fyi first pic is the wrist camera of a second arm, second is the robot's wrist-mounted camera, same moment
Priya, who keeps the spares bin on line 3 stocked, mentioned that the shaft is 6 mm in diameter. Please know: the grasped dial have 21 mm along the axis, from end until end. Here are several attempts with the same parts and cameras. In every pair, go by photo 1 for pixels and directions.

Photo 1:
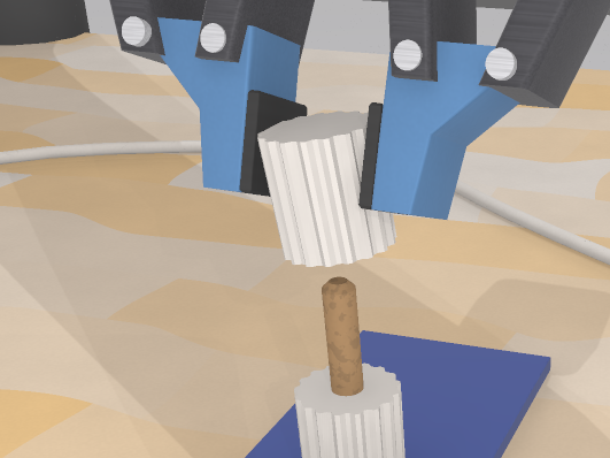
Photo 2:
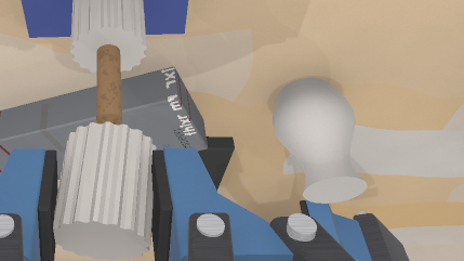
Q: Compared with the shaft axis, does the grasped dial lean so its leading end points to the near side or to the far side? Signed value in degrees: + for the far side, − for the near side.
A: -3.8

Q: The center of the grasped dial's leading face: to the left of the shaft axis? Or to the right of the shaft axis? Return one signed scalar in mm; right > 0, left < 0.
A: 1
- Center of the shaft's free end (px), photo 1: (337, 280)
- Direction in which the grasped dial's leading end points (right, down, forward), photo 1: [0.11, 0.87, 0.48]
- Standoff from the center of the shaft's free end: 6 mm

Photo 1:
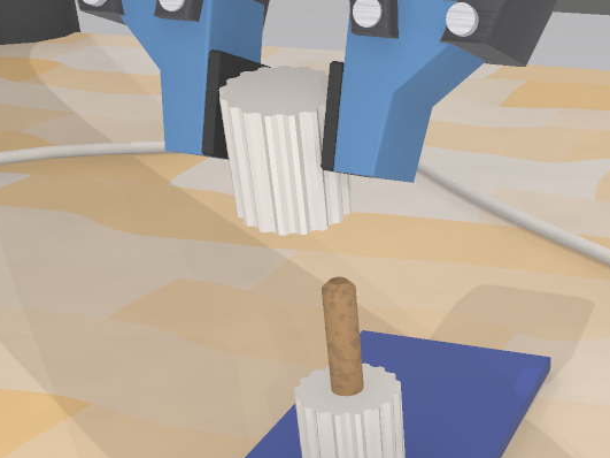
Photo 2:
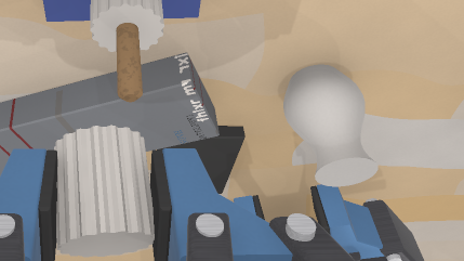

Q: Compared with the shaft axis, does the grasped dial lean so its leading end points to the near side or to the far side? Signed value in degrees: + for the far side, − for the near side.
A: 8.8

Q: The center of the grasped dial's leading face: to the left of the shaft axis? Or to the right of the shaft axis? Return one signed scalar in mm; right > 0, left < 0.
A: -6
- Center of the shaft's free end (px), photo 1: (337, 280)
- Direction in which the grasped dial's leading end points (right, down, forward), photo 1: [-0.04, 0.77, 0.64]
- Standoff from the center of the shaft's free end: 13 mm

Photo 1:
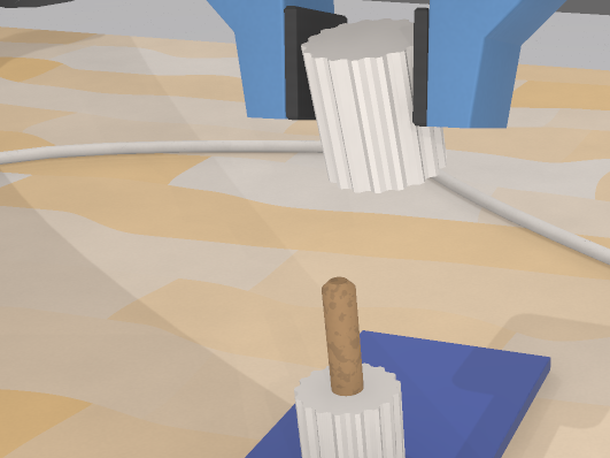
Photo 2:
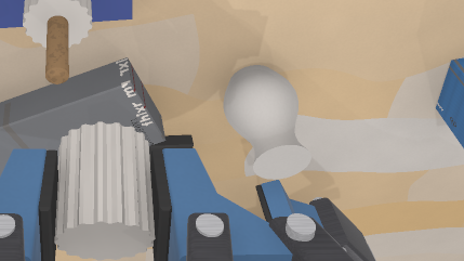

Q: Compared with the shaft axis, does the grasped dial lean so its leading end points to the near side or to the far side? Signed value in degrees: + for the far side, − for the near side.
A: 4.5

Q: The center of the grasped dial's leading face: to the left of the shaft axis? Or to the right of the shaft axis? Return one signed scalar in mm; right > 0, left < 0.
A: 10
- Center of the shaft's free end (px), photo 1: (337, 280)
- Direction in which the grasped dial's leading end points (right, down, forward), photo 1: [0.08, 0.80, 0.59]
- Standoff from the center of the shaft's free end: 21 mm
